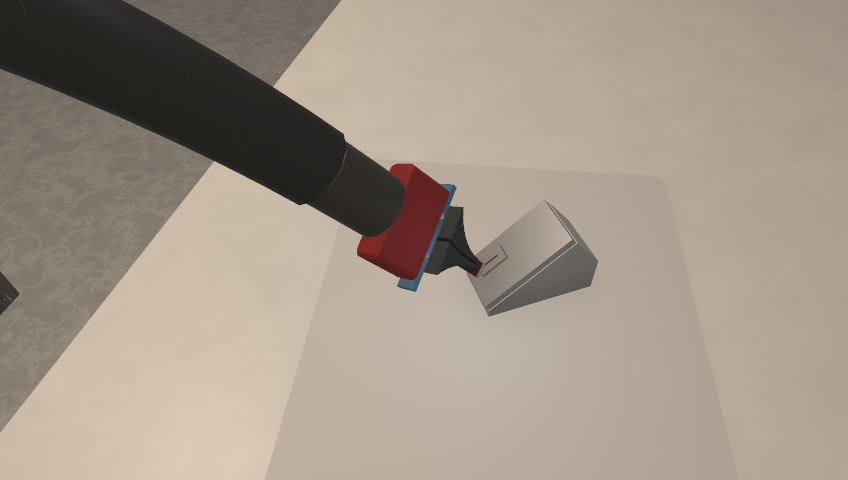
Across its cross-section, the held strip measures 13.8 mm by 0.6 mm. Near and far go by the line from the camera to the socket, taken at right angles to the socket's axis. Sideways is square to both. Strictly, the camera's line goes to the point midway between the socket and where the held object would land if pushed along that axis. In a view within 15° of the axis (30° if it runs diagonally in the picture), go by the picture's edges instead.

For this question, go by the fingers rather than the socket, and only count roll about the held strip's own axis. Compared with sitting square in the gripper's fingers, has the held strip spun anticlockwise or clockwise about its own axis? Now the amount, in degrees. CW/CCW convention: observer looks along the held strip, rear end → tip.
Clockwise, 8°
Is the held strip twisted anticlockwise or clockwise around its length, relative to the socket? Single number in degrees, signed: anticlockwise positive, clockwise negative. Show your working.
Across its tip, its midline runs from [478, 278] to [485, 264]
Matched to the socket, that would run from [476, 276] to [487, 266]
So it's rolled about 32° anticlockwise
Answer: 32
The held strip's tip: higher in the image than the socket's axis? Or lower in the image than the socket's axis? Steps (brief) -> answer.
Tip at [482, 271], socket at [490, 260]
Gap along the axis ≈ 2.5 mm
Pushed straight in, it lands at [483, 272]
Its miss has a component of 14.3 px toward the bottom of the picture
Scale that way ≈ 1.12 px/mm
Offset = 14.3 / 1.12 = 12.8 mm
Answer: Lower
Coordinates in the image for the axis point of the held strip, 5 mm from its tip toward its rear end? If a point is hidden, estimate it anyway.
[478, 269]
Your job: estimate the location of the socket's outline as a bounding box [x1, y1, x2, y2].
[483, 254, 497, 266]
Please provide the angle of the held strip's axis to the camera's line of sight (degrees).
43°
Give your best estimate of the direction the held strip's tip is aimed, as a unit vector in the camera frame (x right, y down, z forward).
[0.64, 0.40, 0.65]
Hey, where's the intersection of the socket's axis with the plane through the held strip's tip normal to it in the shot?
[489, 259]
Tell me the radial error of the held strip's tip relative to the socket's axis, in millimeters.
12.8 mm
